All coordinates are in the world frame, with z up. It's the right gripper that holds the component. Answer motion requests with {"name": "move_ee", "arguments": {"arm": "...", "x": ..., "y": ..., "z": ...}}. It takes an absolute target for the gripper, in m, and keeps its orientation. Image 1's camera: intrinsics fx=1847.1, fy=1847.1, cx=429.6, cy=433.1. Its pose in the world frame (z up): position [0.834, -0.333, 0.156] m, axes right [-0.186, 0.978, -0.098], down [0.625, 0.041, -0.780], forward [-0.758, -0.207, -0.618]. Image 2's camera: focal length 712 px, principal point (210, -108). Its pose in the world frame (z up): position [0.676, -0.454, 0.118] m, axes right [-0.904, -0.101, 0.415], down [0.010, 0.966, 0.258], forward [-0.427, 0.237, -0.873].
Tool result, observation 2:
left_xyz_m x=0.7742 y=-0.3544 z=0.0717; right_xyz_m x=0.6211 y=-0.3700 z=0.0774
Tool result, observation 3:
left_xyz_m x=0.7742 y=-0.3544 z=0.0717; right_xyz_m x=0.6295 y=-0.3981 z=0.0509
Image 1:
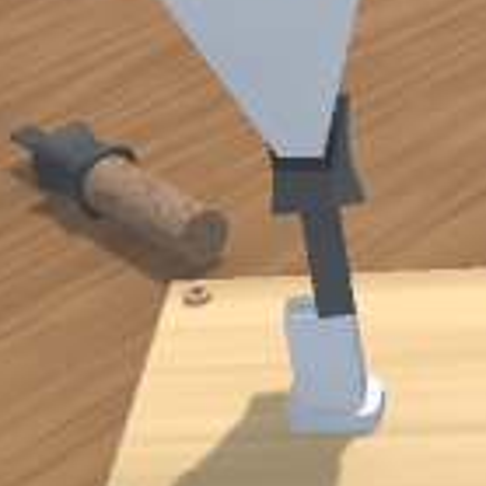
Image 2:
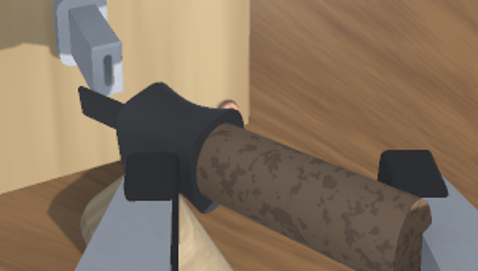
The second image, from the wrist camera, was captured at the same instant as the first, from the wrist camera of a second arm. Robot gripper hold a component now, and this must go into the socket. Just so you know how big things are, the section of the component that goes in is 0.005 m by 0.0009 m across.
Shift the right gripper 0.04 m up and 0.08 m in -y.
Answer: {"name": "move_ee", "arguments": {"arm": "right", "x": 0.6295, "y": -0.4781, "z": 0.0909}}
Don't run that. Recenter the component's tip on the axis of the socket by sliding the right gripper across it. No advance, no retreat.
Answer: {"name": "move_ee", "arguments": {"arm": "right", "x": 0.6252, "y": -0.4018, "z": 0.0509}}
